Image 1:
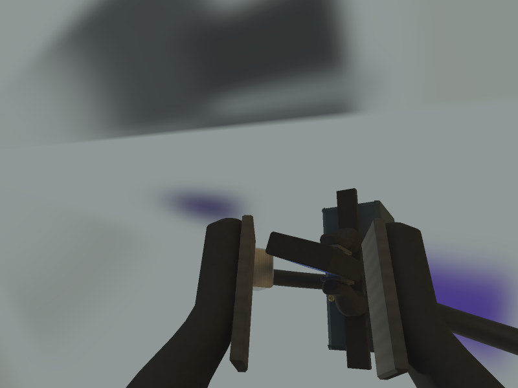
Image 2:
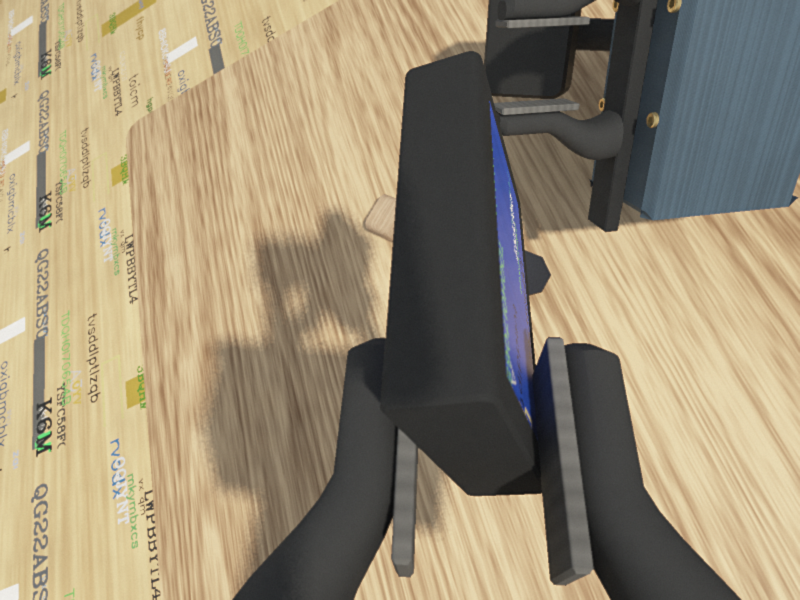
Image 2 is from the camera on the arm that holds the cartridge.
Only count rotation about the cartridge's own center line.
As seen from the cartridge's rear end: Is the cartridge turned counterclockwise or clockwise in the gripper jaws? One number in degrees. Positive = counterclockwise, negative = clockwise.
18
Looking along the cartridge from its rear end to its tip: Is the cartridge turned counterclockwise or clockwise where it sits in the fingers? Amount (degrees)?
18 degrees counterclockwise
